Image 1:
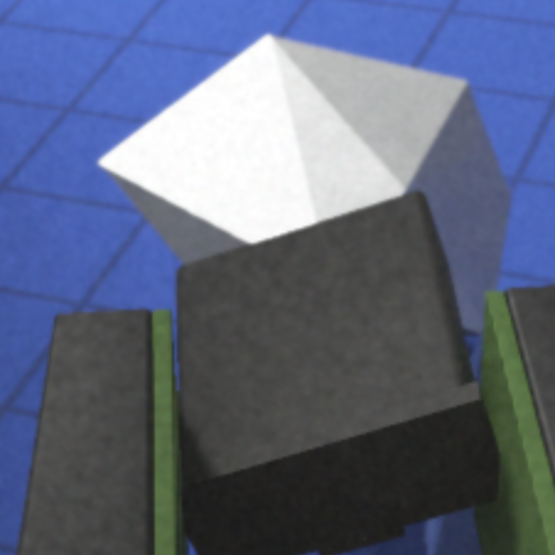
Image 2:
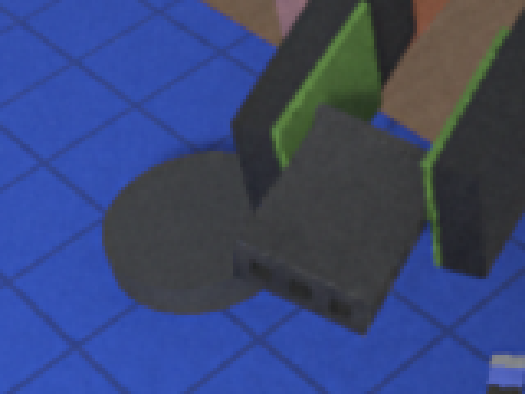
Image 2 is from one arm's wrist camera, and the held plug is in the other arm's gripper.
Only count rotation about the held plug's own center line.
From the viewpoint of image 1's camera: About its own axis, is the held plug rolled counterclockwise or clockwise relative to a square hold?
Counterclockwise

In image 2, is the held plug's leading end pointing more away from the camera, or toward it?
Toward

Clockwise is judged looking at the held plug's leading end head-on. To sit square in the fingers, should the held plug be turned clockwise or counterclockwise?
Counterclockwise

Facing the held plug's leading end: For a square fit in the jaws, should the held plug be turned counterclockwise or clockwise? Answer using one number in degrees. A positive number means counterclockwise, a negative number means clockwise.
17
